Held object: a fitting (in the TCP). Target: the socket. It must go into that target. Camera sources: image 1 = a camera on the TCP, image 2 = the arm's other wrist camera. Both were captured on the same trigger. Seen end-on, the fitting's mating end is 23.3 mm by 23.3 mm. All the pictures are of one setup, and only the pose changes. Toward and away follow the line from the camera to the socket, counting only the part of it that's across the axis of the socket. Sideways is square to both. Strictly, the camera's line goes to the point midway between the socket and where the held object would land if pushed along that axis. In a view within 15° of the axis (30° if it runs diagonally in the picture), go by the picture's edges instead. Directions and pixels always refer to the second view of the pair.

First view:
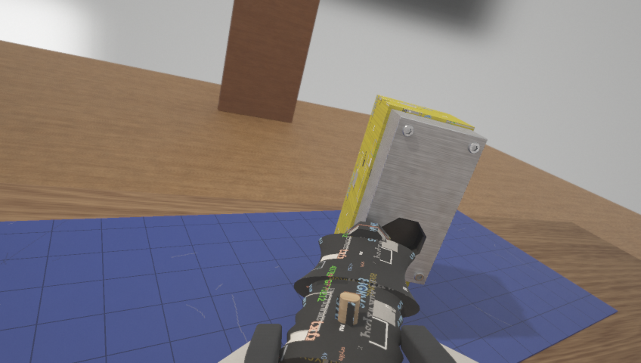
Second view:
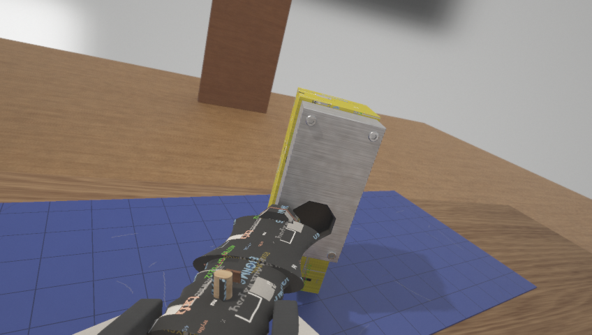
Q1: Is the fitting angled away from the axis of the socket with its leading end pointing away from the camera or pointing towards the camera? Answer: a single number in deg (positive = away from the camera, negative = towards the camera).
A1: 8
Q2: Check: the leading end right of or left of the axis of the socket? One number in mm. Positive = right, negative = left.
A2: -18.7
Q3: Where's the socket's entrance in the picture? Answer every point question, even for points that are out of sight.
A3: (312, 221)

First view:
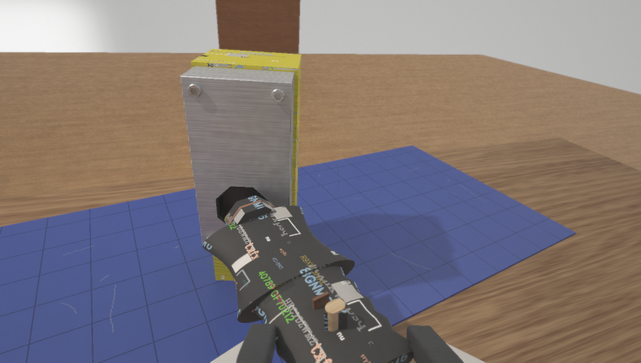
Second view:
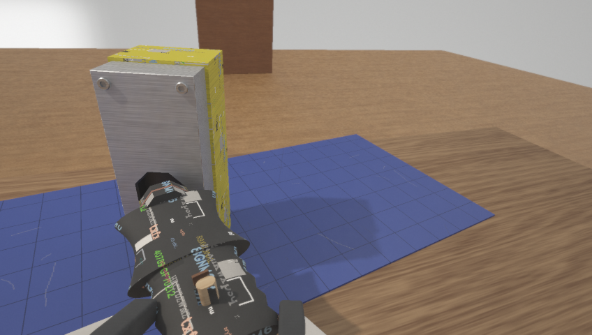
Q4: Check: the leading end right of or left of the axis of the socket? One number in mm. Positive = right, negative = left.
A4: 3.5
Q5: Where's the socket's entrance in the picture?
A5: (161, 193)

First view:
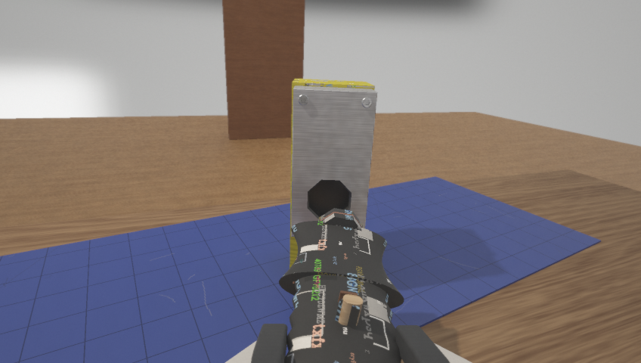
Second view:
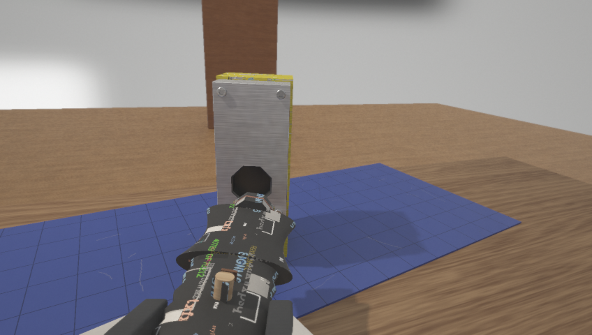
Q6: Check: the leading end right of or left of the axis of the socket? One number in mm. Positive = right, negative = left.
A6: 5.1
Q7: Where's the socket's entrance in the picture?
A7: (251, 185)

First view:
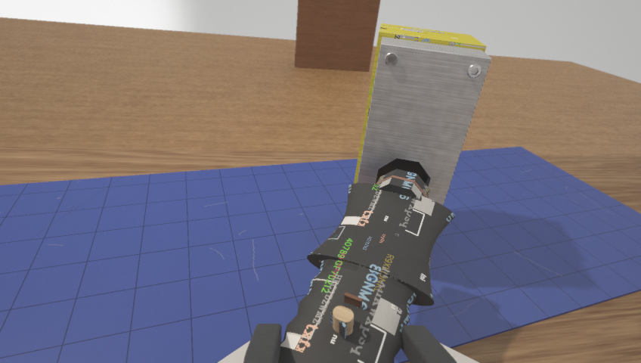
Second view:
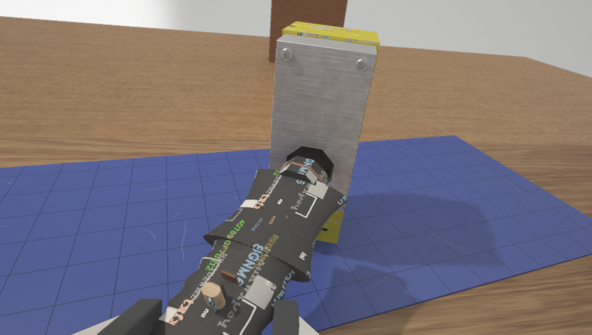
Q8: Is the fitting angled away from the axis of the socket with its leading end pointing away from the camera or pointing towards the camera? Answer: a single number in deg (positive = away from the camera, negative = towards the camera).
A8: -15
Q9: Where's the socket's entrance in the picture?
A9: (309, 168)

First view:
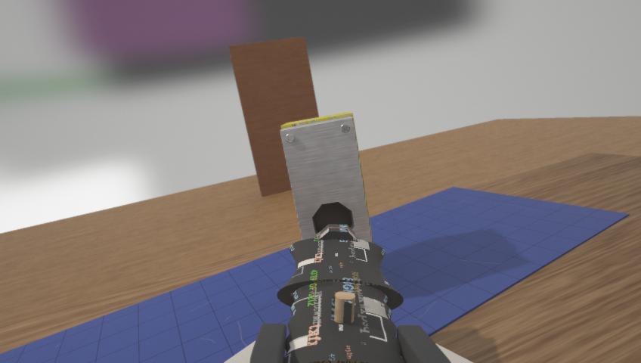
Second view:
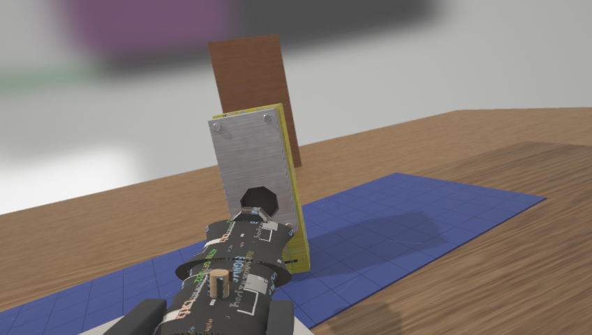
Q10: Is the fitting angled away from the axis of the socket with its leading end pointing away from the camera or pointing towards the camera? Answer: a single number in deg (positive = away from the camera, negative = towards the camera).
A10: 0
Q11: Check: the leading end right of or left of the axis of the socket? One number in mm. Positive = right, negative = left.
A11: 0.6
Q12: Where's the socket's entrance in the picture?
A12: (259, 204)

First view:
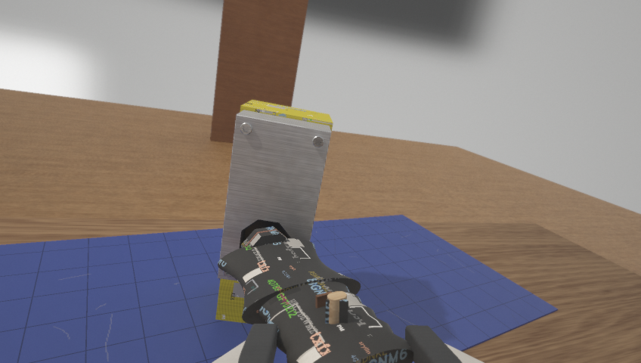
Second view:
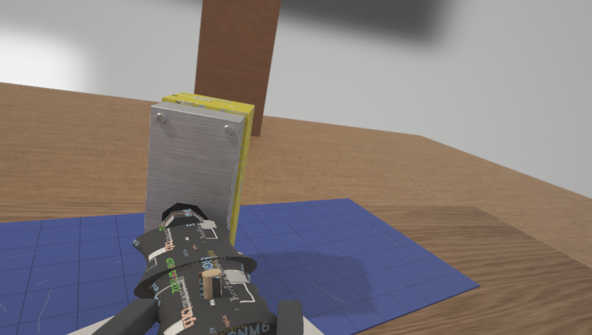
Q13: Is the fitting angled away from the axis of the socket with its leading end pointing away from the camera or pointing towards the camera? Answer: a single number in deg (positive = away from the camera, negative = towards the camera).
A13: 17
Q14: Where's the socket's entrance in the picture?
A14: (185, 224)
